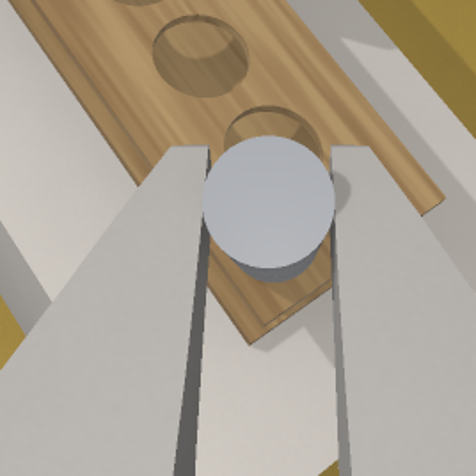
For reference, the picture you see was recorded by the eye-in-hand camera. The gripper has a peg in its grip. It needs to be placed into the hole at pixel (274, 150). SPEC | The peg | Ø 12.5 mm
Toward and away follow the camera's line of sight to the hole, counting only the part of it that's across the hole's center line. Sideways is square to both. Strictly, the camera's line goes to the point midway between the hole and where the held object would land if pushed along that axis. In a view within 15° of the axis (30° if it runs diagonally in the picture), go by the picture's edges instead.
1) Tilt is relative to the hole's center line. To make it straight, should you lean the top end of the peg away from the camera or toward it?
away
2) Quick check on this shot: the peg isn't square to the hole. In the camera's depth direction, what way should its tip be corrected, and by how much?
Toward the camera, 20°
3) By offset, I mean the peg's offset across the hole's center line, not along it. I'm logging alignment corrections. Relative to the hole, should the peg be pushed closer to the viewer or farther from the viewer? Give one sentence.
It should be pushed farther from the viewer.
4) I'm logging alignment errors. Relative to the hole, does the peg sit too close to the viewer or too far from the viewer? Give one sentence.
It sits too close to the viewer.
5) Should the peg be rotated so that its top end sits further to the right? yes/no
yes
